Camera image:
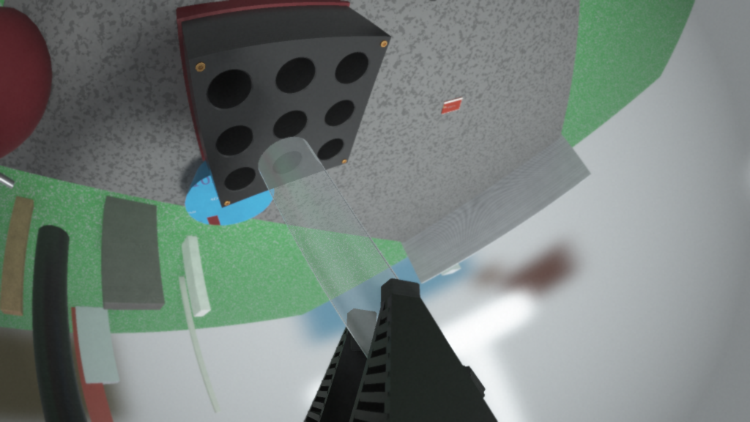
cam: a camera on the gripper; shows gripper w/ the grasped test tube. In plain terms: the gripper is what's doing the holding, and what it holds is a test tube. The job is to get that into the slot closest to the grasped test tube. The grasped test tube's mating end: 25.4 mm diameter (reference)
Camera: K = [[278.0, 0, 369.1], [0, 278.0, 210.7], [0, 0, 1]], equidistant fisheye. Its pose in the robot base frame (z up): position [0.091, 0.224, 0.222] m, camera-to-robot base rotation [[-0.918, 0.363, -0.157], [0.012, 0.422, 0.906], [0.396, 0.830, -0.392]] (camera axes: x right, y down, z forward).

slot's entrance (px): [230, 90]
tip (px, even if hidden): [283, 156]
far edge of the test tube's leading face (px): [289, 169]
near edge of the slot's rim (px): [221, 73]
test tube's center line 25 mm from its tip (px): [307, 198]
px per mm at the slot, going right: 1.8
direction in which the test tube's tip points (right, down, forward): [-0.54, -0.78, 0.31]
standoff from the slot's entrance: 57.3 mm
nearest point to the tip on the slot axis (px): [262, 160]
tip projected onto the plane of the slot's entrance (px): [246, 89]
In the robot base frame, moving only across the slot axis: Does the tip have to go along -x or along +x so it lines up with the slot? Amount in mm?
8.7 mm +x
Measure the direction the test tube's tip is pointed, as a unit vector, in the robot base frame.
[0.16, -0.05, -0.98]
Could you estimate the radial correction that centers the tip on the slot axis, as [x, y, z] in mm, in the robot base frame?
[8.7, -5.0, 1.7]
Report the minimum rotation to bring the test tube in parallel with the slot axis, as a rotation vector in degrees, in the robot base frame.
[0, 0, 0]
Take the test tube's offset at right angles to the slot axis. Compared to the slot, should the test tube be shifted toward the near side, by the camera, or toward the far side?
Toward the near side, 5.1 mm.
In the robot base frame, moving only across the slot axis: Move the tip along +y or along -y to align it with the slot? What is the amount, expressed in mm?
5.0 mm -y
